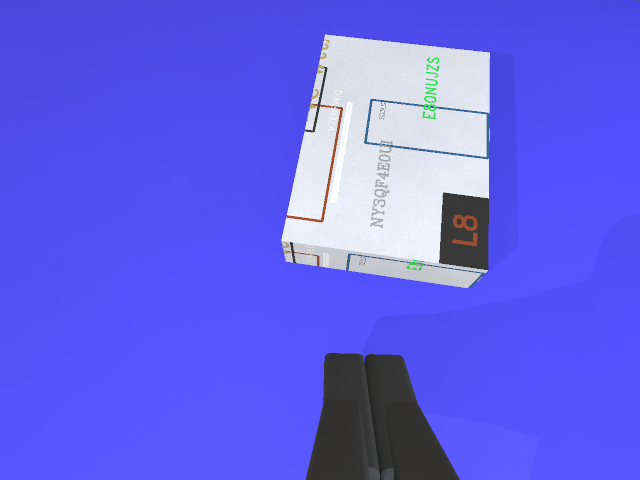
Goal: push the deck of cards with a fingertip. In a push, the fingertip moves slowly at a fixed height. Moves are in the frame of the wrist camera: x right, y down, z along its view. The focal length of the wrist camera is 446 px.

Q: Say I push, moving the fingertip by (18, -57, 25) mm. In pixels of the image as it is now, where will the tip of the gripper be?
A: (410, 181)

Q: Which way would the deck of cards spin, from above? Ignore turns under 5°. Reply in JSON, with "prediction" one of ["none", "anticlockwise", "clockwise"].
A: {"prediction": "anticlockwise"}

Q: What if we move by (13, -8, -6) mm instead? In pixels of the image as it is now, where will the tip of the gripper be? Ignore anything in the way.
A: (415, 365)
